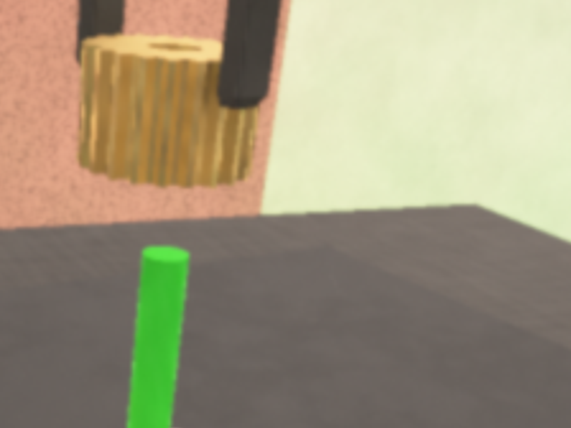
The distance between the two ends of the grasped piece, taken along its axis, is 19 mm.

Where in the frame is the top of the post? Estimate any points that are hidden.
(165, 253)

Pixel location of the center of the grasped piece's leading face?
(163, 166)

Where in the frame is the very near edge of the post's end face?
(165, 260)

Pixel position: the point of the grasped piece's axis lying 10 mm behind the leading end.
(169, 106)

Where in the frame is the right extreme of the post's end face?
(188, 255)

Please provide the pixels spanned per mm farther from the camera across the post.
1.6

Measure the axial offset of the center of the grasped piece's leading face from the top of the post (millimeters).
15.3

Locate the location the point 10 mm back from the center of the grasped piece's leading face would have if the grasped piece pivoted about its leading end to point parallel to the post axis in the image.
(169, 106)

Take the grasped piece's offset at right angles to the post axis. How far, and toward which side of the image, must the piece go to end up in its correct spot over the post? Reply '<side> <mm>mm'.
right 1.9mm

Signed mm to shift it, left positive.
-1.9 mm

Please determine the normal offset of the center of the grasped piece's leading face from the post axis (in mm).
2.0
